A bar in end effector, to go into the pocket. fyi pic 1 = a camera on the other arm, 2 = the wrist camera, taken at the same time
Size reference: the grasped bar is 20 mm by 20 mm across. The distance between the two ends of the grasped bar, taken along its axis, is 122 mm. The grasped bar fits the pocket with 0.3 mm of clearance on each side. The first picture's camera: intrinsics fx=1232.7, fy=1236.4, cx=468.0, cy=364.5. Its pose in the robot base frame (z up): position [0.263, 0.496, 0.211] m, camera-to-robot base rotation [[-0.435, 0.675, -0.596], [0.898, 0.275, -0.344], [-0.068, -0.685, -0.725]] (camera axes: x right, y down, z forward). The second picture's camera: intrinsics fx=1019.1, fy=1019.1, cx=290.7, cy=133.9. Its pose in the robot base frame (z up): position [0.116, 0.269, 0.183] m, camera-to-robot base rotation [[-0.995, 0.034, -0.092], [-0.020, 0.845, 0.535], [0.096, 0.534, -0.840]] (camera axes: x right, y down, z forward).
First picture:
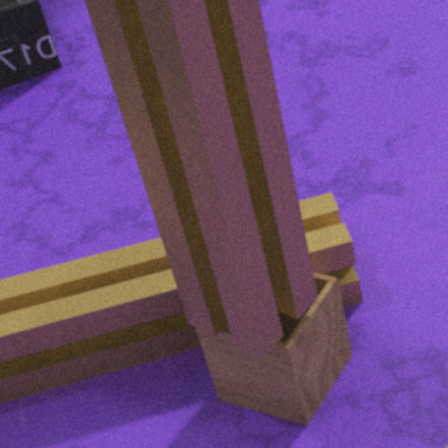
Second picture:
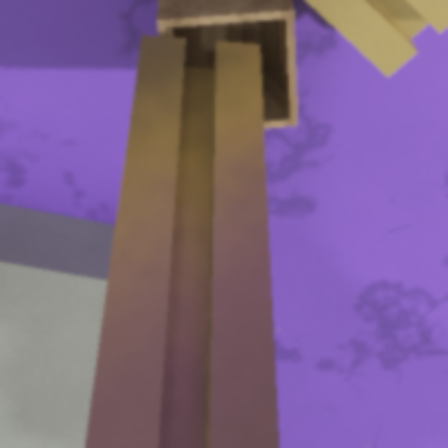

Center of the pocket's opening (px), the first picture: [266, 300]
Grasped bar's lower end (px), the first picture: [253, 310]
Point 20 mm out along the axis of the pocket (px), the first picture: [249, 231]
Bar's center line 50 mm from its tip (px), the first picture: [206, 128]
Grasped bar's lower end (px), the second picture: [197, 89]
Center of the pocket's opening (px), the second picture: [230, 75]
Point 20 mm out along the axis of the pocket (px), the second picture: [236, 135]
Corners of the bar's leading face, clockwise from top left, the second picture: [141, 34], [259, 44], [248, 139], [137, 131]
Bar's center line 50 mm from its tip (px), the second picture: [187, 290]
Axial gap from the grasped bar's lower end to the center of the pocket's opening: 3 mm
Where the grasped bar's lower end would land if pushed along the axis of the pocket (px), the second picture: [196, 81]
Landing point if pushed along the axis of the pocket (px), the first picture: [256, 319]
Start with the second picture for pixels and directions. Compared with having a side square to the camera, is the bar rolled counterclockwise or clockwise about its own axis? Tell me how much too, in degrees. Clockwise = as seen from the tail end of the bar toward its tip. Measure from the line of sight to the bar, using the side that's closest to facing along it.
Clockwise, 2 degrees
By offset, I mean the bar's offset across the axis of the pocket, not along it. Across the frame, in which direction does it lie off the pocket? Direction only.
left
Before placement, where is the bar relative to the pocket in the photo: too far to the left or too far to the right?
It's too far to the left.
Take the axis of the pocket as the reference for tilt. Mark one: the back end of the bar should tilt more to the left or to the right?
right
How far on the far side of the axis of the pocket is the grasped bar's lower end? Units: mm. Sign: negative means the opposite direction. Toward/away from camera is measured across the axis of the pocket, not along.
+1
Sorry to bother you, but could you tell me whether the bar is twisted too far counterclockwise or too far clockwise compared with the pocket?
Clockwise
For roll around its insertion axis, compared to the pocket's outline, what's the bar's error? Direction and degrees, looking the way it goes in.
Clockwise 9°
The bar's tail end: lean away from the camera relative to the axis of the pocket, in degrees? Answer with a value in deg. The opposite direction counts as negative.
+3
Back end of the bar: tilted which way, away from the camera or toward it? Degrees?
Away from the camera, 3°
